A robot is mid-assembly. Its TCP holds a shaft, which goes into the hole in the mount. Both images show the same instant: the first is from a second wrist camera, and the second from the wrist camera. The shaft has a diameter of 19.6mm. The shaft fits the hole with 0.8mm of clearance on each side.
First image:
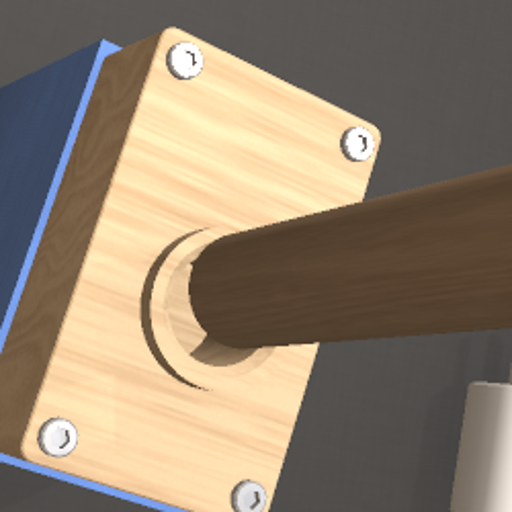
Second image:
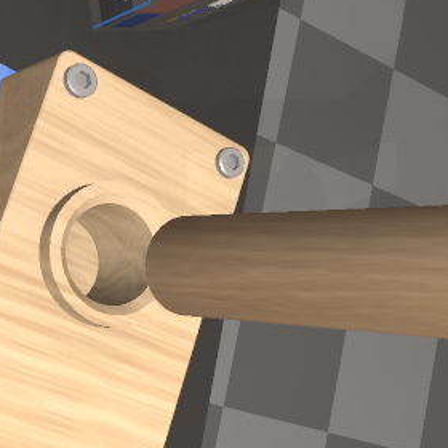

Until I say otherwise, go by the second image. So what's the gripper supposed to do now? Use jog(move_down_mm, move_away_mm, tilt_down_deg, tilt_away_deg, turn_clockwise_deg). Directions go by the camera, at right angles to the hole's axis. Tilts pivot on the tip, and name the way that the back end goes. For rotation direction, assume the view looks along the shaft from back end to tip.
jog(-3.8, -5.4, -4, 0, 0)
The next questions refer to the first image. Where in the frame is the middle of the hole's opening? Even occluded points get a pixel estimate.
(226, 309)
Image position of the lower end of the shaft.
(236, 291)
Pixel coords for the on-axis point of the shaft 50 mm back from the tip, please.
(397, 265)
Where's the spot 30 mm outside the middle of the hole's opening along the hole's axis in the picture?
(307, 309)
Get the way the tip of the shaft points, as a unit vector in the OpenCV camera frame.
[-0.48, 0.09, 0.87]
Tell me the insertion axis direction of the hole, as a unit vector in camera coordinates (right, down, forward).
[-0.48, 0.03, 0.88]
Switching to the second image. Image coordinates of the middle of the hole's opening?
(117, 253)
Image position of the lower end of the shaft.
(183, 265)
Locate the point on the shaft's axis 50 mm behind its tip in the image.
(351, 269)
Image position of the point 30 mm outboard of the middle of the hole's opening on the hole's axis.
(198, 244)
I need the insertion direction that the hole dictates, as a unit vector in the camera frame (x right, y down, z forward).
[-0.63, 0.02, 0.78]
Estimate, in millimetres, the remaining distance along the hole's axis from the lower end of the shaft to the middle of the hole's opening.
15.7 mm
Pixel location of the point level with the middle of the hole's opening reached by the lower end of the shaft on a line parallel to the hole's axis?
(142, 269)
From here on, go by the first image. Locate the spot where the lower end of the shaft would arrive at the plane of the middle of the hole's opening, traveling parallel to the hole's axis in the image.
(197, 292)
